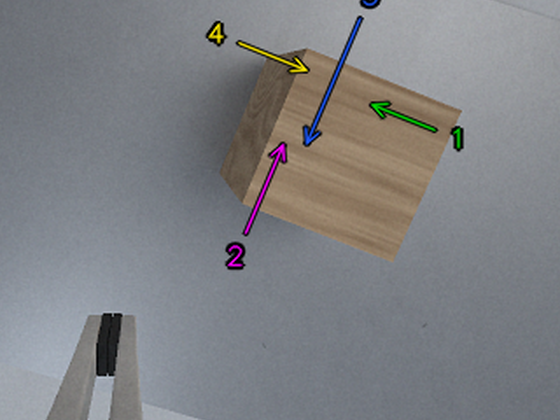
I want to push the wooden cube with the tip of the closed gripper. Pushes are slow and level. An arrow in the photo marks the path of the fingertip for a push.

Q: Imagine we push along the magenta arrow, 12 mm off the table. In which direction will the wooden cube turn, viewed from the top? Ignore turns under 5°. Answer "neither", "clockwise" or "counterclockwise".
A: clockwise
